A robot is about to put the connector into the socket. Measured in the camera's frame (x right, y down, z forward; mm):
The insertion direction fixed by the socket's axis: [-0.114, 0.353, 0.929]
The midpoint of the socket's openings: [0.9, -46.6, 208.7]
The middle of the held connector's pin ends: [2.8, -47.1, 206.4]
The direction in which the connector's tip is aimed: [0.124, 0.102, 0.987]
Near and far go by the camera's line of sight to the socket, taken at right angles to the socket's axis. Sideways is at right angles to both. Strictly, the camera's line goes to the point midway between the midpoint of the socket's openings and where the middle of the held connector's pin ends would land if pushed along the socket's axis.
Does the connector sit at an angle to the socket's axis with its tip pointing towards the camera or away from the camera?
Away

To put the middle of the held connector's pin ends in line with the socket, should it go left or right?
Left

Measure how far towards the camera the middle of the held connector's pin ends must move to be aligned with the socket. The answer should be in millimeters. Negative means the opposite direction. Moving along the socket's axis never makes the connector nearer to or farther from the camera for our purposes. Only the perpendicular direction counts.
0

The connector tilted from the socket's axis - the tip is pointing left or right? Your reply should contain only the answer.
Right
